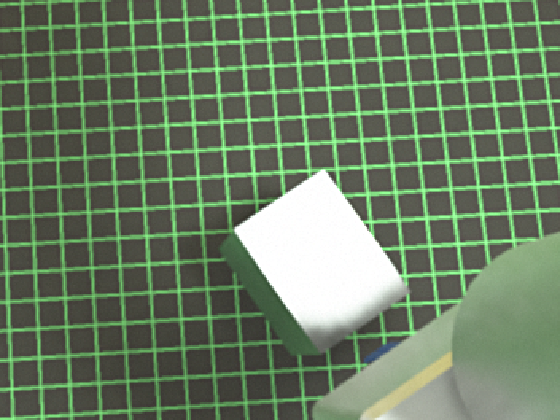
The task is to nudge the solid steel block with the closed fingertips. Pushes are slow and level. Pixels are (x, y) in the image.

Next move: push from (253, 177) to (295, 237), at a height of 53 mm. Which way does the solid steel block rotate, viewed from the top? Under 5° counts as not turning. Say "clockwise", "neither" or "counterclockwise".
neither
